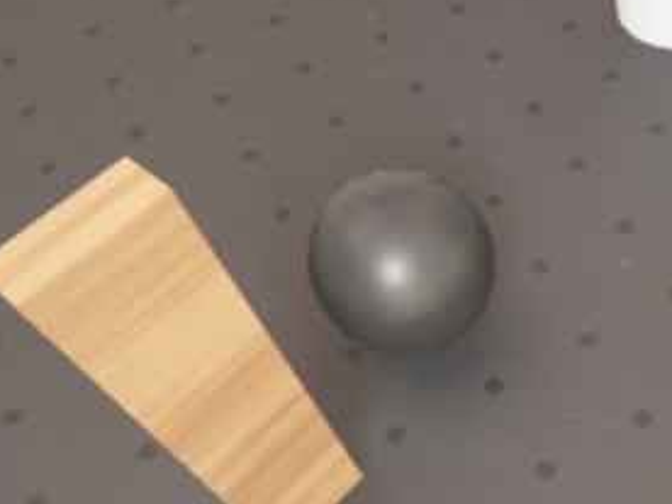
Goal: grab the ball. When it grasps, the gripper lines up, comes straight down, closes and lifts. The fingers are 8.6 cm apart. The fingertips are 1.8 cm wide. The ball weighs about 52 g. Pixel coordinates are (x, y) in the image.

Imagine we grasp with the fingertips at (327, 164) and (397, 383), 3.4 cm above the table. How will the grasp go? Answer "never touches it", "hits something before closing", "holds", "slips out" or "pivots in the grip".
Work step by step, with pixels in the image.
Way in: clear.
The fingers overlap it by 2.1 cm from their tips.
Width at the pads: 5.2 cm
Once gripped, the pads press on it about 15° from head-on.
Weight: about 52 g
Center of mass: (403, 263), 1.2 cm horizontally from the middle of where it's gripped
The pads can hold that.
Answer: holds
